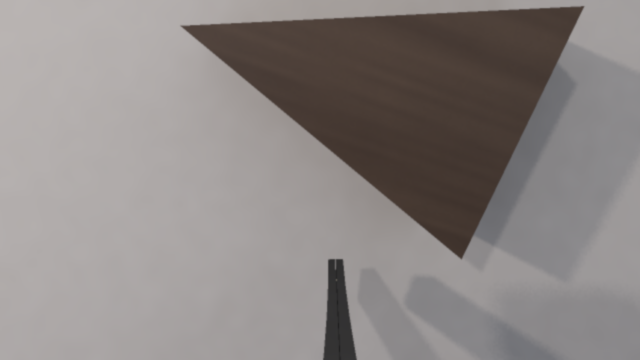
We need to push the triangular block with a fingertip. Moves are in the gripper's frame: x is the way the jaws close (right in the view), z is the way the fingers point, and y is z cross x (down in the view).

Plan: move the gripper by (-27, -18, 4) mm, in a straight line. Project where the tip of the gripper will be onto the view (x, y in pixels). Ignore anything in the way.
(255, 228)

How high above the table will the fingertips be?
24 mm

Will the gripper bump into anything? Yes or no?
No

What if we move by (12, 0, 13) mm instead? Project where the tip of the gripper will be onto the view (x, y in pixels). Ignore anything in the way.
(365, 252)

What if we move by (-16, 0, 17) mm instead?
(292, 247)

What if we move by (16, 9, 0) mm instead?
(382, 294)

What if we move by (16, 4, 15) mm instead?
(376, 257)
